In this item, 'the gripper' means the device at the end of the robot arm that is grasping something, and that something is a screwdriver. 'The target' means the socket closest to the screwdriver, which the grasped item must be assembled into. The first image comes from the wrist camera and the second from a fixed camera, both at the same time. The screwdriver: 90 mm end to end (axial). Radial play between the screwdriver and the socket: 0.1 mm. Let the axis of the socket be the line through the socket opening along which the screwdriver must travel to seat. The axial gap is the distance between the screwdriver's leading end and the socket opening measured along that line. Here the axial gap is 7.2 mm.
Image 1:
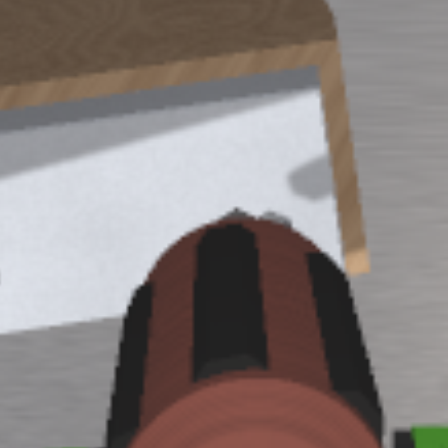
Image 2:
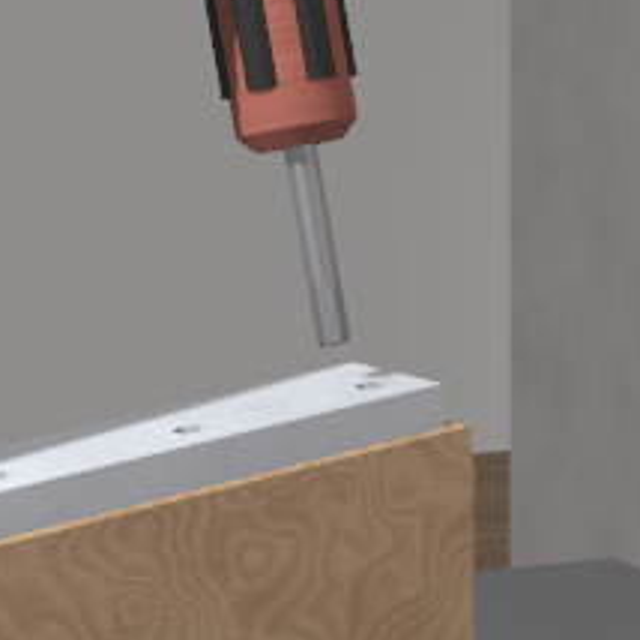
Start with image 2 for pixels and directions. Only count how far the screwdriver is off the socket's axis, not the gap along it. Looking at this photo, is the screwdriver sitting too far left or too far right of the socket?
It's sitting too far left.

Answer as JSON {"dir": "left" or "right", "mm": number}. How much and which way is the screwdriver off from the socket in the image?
{"dir": "left", "mm": 5.5}

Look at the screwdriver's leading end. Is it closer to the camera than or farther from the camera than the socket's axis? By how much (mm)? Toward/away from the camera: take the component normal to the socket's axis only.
Farther, 1.7 mm

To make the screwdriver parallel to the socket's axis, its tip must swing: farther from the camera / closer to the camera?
Farther

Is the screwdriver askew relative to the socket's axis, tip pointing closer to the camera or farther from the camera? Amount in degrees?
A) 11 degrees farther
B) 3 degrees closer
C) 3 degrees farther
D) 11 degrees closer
D

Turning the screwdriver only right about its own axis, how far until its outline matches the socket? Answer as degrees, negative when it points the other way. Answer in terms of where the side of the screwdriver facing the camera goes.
6
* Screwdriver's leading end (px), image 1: (237, 229)
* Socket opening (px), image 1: (271, 232)
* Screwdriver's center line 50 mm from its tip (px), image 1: (244, 360)
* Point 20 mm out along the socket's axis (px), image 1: (276, 309)
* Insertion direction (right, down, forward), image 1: [-0.11, -0.28, 0.95]
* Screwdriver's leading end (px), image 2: (334, 344)
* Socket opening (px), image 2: (371, 385)
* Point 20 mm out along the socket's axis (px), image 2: (360, 268)
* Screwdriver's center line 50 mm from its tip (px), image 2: (283, 50)
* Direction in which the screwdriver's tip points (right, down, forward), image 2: [0.17, 0.98, -0.02]
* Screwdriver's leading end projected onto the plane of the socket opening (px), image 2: (338, 386)
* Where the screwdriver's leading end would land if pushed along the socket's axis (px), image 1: (236, 204)
